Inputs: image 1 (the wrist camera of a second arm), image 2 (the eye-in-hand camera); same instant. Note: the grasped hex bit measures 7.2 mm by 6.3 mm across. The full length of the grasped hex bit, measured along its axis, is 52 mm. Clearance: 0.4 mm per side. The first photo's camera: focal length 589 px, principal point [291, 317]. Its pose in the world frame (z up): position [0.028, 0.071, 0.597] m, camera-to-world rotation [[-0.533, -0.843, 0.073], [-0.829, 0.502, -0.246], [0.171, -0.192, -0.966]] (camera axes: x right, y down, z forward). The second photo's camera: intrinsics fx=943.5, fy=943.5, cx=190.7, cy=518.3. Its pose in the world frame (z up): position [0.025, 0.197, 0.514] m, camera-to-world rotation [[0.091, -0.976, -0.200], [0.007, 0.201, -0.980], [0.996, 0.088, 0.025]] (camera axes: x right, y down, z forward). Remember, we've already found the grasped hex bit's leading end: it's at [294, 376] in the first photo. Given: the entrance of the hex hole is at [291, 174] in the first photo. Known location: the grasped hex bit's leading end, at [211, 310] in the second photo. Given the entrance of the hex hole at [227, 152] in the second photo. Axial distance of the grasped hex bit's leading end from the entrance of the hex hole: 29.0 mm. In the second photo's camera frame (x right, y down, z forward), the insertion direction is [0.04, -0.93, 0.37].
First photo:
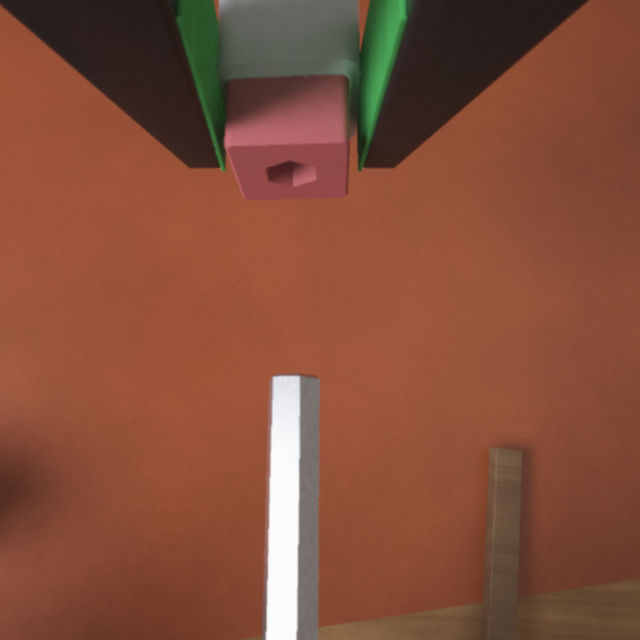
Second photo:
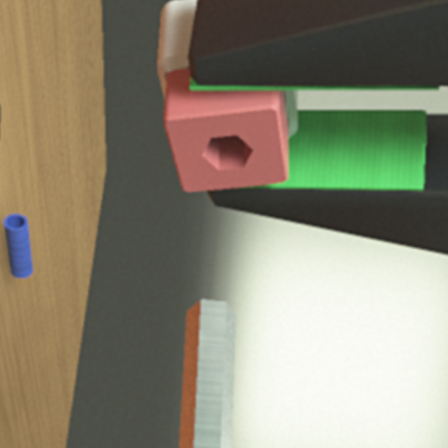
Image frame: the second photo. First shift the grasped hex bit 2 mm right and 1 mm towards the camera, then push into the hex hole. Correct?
Not yet. Roll the grasped hex bit 16 degrees counterclockwise, as seen from its tail end. Then make that move, and push it straight in.
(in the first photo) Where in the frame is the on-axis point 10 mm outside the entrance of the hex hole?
[290, 239]
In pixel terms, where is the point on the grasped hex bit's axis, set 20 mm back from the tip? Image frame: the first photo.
[291, 531]
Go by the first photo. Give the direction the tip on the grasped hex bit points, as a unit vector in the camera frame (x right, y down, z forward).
[0.02, -0.97, 0.22]
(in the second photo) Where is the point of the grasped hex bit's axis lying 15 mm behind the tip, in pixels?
[207, 400]
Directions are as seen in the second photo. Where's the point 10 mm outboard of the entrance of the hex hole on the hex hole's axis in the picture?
[225, 203]
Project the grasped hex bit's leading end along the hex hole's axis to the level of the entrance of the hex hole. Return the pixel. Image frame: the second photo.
[217, 156]
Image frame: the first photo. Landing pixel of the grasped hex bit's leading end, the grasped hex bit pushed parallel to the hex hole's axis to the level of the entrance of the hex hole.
[295, 179]
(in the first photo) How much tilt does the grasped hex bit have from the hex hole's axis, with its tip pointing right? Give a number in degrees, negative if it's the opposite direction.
1
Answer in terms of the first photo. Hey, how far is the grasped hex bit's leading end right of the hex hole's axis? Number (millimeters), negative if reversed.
1
